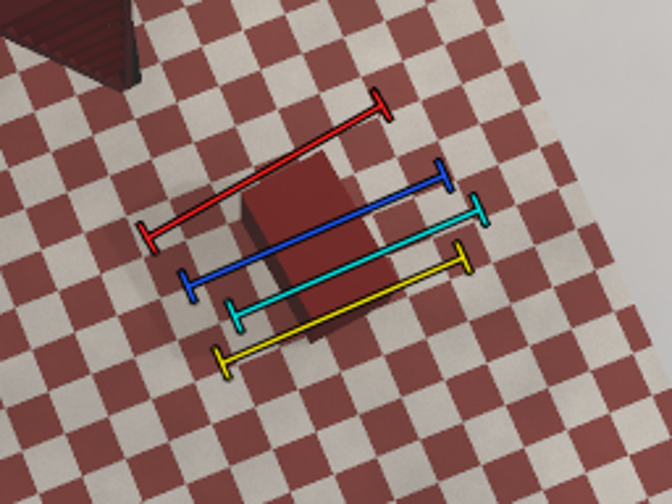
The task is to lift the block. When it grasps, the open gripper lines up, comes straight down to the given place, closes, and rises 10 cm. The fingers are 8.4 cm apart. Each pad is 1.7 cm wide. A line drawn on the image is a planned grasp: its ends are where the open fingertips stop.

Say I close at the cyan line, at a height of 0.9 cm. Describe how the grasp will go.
It's held firmly, and lifts cleanly.
